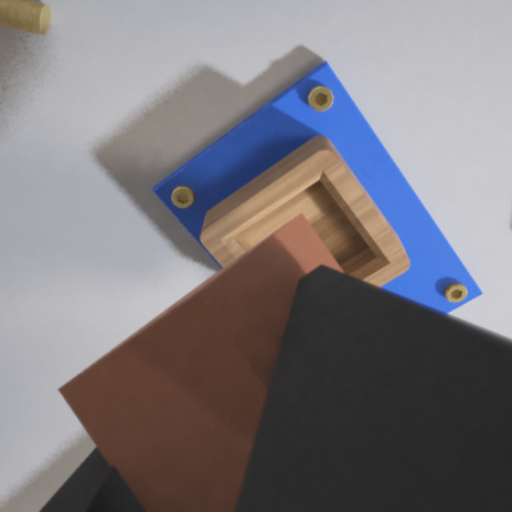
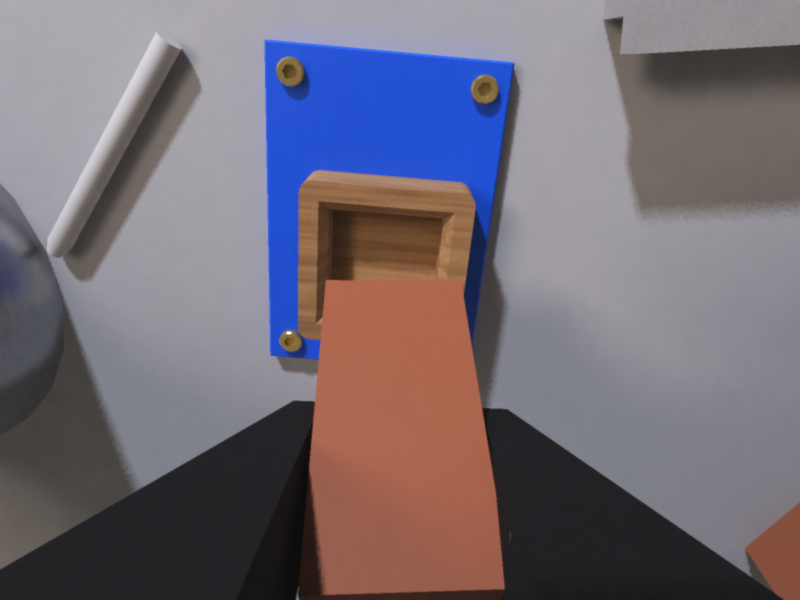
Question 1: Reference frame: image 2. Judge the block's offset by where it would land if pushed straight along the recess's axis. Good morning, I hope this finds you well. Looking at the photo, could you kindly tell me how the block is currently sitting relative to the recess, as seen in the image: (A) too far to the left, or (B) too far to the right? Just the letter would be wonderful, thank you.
B
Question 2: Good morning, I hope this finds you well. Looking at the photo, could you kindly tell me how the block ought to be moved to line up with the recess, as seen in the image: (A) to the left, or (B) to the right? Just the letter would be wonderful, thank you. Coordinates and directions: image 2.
A
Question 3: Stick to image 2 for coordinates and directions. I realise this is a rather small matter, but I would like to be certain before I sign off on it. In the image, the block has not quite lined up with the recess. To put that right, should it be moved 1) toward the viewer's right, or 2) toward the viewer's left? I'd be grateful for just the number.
2
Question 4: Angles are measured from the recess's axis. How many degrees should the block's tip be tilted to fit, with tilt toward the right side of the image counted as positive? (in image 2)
6°
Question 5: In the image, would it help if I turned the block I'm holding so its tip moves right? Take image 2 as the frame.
Yes
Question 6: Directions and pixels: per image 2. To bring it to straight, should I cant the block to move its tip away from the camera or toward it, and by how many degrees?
Tip away from the camera, 20°
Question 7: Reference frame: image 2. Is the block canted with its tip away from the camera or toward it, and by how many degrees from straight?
Tip toward the camera, 20°
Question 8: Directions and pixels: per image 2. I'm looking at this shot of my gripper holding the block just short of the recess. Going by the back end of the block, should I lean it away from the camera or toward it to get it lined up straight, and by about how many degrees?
Toward the camera, 20°
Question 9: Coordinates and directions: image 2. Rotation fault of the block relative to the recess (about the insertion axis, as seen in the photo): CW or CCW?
CCW
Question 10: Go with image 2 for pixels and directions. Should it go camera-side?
Yes.
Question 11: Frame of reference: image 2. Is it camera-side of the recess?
No.
